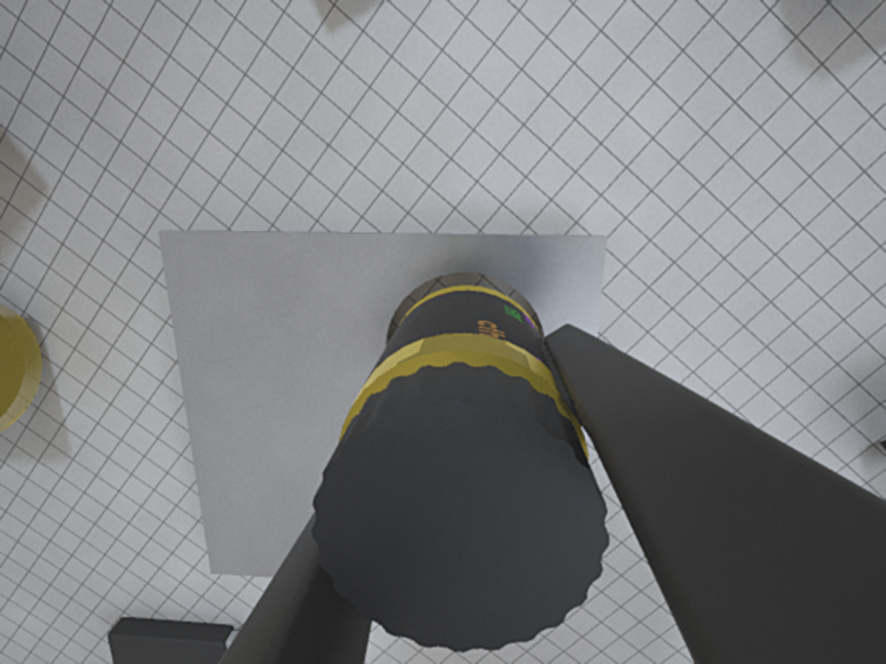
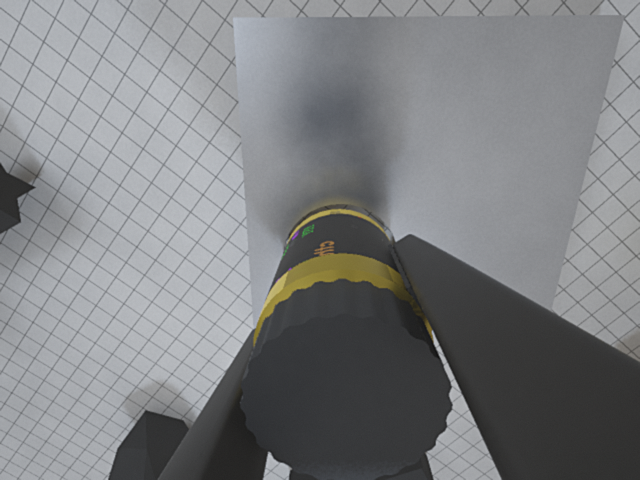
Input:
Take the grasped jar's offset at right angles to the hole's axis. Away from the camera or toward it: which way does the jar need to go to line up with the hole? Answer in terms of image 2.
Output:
away
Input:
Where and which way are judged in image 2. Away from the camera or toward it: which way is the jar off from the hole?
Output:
toward
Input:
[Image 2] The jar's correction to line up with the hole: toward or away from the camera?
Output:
Away
